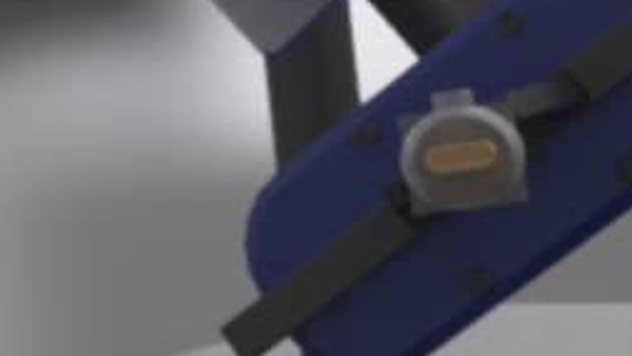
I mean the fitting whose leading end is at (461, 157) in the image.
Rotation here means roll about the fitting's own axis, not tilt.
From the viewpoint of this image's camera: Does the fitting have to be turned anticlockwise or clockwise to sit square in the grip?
anticlockwise

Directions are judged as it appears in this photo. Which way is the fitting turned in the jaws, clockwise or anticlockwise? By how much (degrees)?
clockwise, 29.3 degrees
